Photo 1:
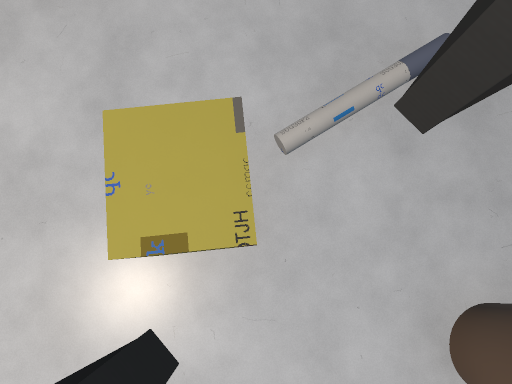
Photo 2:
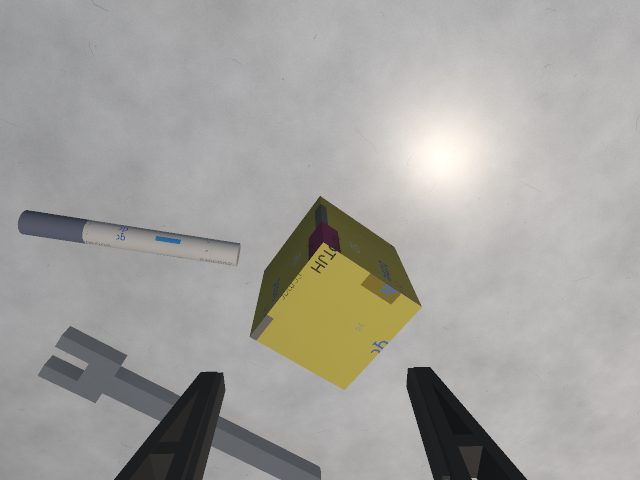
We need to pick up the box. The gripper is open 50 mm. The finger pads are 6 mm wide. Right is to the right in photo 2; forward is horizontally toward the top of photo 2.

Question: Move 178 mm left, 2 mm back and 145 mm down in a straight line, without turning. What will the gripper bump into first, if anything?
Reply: Nothing
